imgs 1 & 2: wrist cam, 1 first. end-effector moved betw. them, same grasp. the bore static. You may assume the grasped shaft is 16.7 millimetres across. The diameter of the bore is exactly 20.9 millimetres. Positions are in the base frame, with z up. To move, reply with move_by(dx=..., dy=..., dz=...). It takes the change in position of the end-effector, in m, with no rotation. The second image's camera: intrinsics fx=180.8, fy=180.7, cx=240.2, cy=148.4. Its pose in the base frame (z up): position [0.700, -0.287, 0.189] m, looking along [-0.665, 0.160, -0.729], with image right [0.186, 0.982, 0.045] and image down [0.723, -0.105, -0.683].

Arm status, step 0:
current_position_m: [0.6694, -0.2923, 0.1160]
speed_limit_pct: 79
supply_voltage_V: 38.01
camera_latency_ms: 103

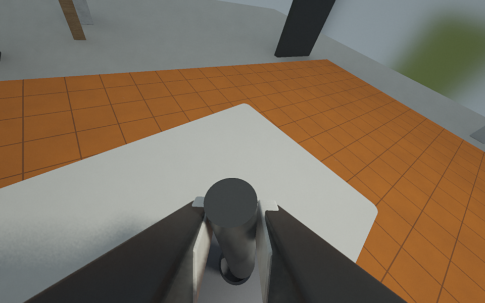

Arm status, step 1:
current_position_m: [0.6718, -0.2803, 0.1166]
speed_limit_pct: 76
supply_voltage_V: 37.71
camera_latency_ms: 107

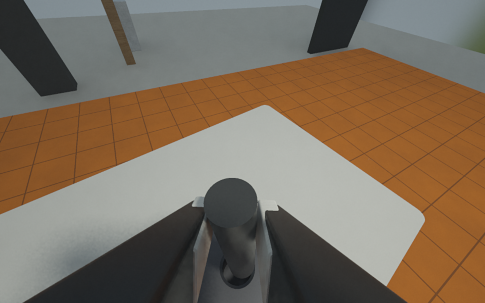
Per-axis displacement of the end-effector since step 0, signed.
[0.0024, 0.0120, 0.0006]
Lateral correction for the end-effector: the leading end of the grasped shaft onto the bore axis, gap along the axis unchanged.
move_by(dx=-0.0005, dy=-0.0024, dz=0.0000)
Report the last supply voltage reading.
37.71 V
